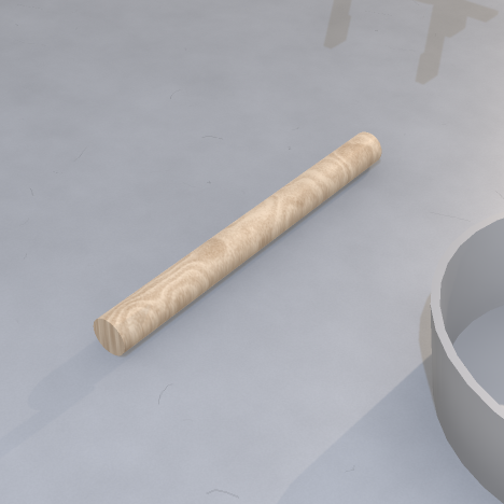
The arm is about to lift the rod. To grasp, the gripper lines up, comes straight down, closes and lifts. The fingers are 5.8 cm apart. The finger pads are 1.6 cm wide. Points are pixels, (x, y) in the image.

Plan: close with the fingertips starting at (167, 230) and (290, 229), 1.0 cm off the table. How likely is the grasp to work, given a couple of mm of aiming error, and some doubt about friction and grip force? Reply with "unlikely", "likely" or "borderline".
borderline
